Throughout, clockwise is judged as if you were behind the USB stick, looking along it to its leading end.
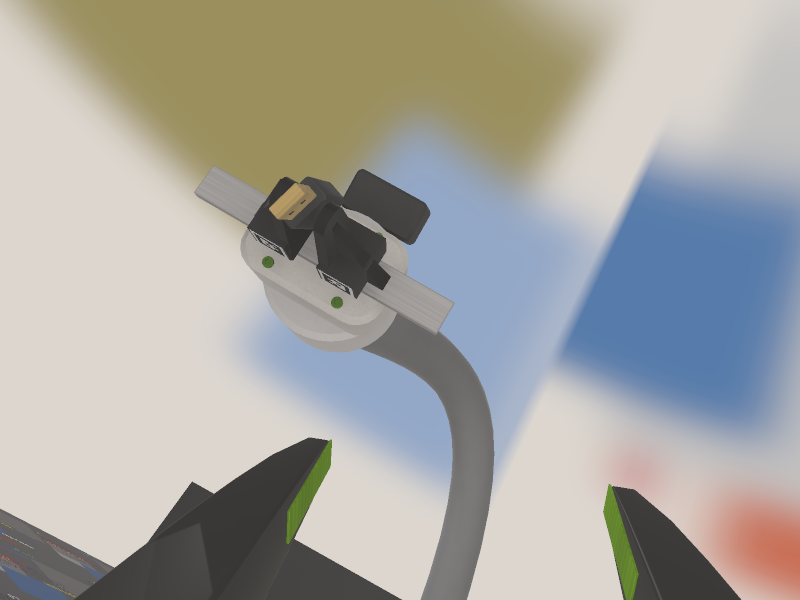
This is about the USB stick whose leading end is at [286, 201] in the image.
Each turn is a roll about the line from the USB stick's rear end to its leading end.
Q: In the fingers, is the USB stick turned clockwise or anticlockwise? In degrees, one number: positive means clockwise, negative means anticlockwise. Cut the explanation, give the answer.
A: -20

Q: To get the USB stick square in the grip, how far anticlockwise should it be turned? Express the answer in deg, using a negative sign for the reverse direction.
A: -20
